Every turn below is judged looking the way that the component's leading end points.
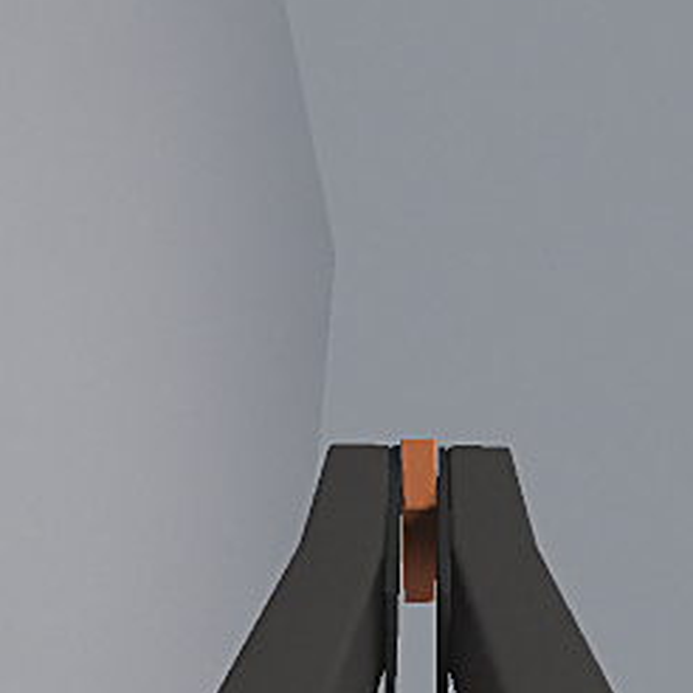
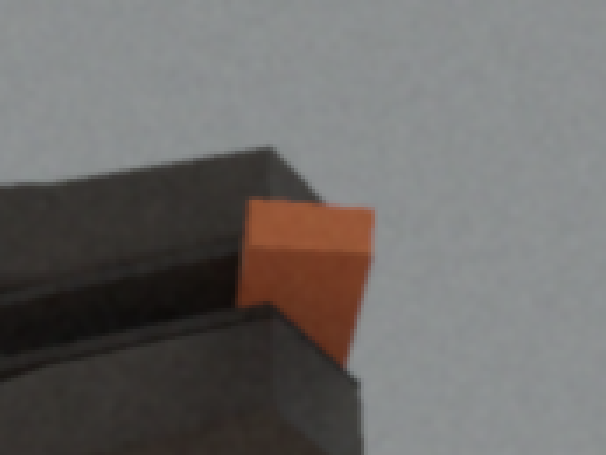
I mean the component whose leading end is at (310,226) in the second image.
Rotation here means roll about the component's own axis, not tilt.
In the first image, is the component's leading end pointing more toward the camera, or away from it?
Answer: Away
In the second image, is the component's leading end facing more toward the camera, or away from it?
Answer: Toward
